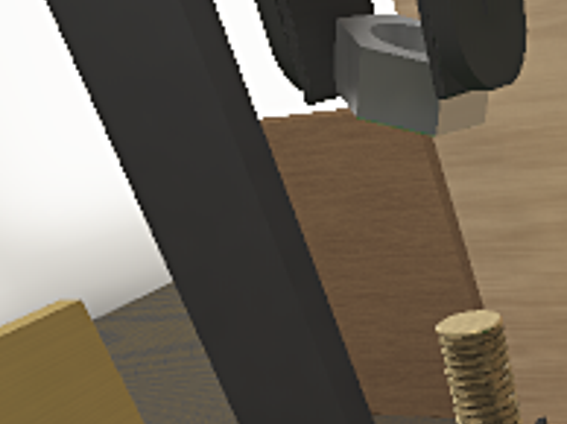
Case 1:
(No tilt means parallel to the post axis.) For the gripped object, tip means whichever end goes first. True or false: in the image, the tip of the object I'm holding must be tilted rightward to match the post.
True
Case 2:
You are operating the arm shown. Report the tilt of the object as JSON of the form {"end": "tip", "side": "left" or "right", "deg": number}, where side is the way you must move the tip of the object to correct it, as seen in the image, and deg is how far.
{"end": "tip", "side": "right", "deg": 16.8}
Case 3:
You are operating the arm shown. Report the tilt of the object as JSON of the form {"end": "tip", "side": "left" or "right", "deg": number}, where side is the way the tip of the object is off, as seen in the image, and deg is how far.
{"end": "tip", "side": "left", "deg": 16.8}
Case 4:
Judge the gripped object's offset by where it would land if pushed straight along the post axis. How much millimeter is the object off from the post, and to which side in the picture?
1.8 mm to the left
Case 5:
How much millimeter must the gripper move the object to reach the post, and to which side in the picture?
1.8 mm to the right
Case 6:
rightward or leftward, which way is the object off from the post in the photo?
leftward
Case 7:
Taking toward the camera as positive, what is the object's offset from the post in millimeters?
9.1 mm
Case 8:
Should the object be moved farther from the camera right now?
Yes
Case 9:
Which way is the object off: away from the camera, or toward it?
toward
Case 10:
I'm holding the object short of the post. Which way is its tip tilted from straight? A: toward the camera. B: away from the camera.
B
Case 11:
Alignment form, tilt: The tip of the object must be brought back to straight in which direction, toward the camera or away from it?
The tip must be brought back 12.9° toward the camera.
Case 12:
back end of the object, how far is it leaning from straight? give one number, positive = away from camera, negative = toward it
-12.9°
